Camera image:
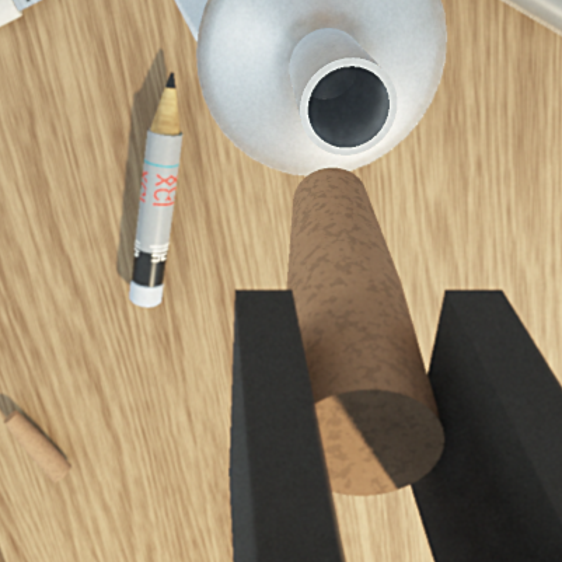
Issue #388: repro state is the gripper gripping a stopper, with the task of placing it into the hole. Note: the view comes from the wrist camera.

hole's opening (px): (348, 108)
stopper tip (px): (329, 200)
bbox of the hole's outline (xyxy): [307, 66, 389, 147]
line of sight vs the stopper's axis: 30°
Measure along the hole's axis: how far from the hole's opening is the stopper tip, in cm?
Unclear when looking along the axis: probably 2.8 to 4.3 cm. A side view would help.
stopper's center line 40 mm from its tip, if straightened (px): (368, 338)
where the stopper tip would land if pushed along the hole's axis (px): (313, 142)
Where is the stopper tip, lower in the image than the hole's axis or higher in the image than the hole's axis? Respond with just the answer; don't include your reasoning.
lower
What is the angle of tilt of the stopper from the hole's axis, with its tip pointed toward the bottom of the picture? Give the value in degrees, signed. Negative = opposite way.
-12
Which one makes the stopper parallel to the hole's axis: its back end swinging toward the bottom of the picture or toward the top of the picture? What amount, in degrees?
up, 12°
